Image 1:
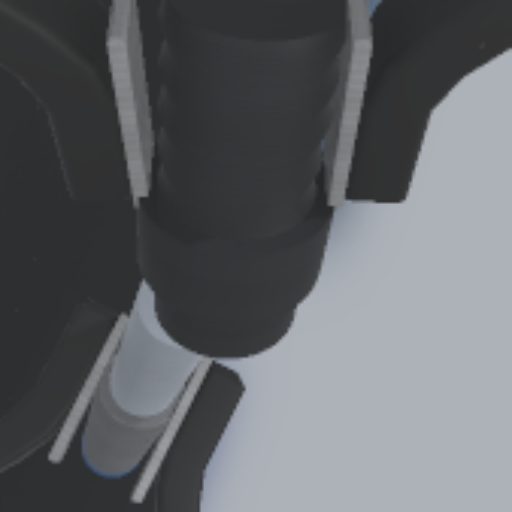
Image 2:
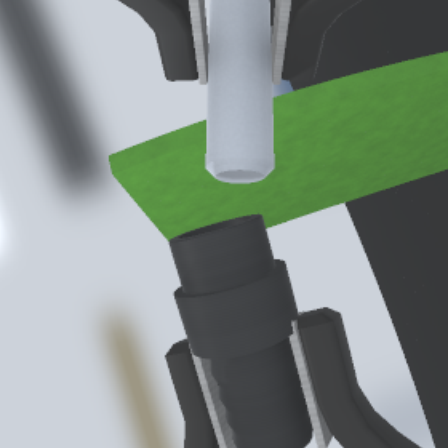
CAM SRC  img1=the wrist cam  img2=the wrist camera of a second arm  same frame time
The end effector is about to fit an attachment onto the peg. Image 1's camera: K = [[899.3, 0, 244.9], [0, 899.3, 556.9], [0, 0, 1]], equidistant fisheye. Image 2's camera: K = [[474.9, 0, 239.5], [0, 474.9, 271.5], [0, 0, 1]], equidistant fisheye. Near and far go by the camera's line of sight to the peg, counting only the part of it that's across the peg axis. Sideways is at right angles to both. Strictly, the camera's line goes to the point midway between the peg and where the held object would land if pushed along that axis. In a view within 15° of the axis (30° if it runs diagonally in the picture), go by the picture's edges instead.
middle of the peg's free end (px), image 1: [186, 299]
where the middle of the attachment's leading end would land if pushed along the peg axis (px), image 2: [215, 174]
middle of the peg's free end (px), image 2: [239, 177]
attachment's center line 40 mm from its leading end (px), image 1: [248, 72]
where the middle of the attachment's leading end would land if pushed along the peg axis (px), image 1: [210, 324]
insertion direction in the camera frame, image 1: [-0.22, 0.03, 0.98]
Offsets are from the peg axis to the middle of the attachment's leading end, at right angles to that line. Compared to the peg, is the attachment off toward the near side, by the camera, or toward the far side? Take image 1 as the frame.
Toward the near side, 2 mm.
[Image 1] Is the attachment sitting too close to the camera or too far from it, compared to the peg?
Too close
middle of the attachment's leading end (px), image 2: [214, 226]
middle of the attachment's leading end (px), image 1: [224, 303]
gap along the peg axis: 11 mm
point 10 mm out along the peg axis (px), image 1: [197, 277]
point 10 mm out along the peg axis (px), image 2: [239, 224]
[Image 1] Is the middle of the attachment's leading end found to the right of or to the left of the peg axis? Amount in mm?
right, 5 mm
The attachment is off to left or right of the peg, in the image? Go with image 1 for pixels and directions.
Right
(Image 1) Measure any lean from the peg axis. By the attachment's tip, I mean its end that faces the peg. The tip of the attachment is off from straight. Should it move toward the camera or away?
away
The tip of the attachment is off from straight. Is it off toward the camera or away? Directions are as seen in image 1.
toward
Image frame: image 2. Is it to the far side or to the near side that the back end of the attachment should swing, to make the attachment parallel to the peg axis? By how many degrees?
near side, 15°
